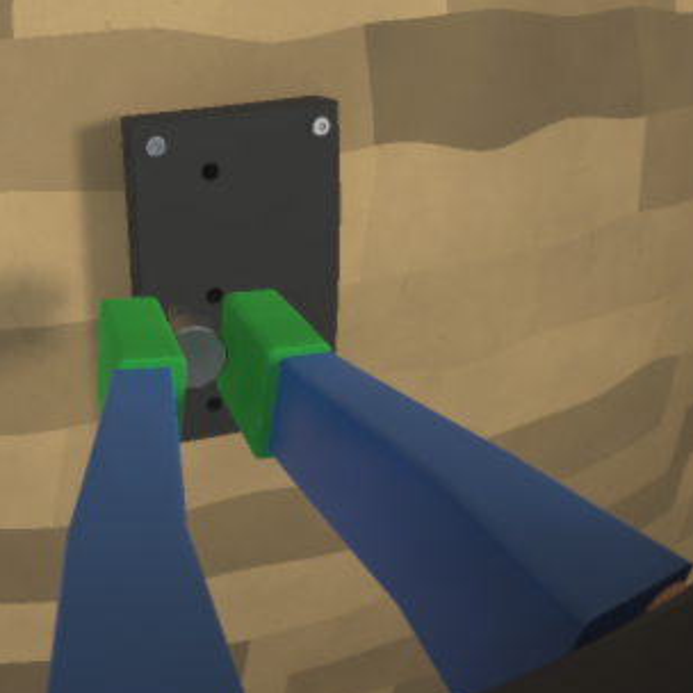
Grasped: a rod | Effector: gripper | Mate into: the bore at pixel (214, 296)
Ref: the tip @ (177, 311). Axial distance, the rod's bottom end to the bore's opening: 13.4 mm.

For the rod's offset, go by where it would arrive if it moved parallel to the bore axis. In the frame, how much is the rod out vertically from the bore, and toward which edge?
2.7 mm, toward the top edge

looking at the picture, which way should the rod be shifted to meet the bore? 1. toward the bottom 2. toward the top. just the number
1

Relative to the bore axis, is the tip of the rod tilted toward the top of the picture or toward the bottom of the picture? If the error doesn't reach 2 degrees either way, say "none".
down

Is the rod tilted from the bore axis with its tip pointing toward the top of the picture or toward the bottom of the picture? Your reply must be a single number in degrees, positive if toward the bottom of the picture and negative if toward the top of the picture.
4

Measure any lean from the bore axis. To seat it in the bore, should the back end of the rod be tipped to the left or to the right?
right

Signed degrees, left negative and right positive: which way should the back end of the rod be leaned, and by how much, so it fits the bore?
+6°

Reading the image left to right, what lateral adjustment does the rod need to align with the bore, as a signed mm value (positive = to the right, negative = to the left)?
+12.4 mm

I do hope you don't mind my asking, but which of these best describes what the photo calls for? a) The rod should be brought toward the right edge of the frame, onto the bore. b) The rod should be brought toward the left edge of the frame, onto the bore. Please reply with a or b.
a

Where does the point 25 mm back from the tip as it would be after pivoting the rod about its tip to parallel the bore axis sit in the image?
(207, 362)

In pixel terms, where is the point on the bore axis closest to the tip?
(230, 318)
